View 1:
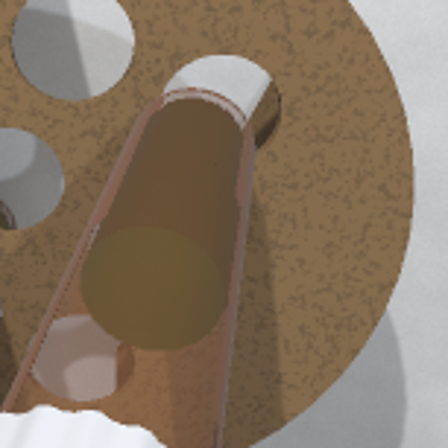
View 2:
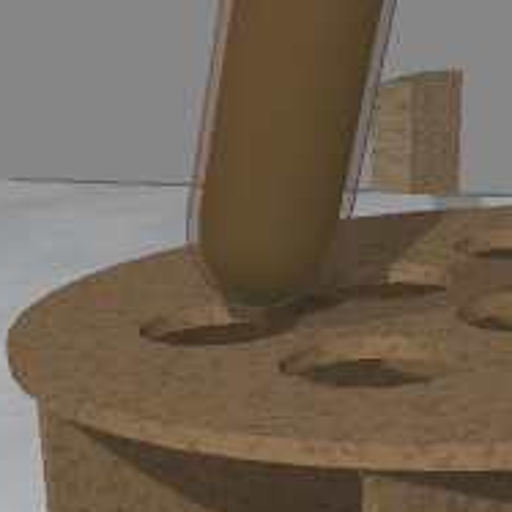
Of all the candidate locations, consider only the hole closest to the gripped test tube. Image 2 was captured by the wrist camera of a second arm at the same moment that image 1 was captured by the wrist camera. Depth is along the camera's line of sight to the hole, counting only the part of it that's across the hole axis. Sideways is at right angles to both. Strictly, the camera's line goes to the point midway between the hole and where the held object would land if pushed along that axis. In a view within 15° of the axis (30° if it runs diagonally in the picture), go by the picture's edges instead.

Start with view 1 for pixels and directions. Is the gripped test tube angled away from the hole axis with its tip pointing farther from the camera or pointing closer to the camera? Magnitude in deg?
0°
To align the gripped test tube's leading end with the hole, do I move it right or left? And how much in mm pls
right, 5.5 mm
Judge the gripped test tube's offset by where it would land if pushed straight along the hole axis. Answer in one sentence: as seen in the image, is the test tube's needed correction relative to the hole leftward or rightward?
Its needed correction is rightward.
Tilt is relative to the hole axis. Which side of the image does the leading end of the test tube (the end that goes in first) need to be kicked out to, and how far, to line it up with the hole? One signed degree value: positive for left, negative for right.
12°
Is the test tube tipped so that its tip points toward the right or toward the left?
Its tip points toward the right.
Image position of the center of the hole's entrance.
(219, 113)
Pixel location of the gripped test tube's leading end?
(198, 127)
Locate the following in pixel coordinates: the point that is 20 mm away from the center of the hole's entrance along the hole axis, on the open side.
(230, 142)
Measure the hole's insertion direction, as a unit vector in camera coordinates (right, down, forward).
[0.06, -0.33, 0.94]
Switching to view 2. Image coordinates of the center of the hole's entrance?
(220, 324)
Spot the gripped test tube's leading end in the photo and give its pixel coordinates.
(252, 303)
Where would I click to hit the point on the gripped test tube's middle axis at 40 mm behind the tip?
(298, 48)
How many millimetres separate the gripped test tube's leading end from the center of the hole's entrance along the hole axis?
3.2 mm
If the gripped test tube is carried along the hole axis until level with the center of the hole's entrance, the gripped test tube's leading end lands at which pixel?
(252, 322)
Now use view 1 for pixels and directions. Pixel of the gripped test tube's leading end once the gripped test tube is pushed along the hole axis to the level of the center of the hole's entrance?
(196, 123)
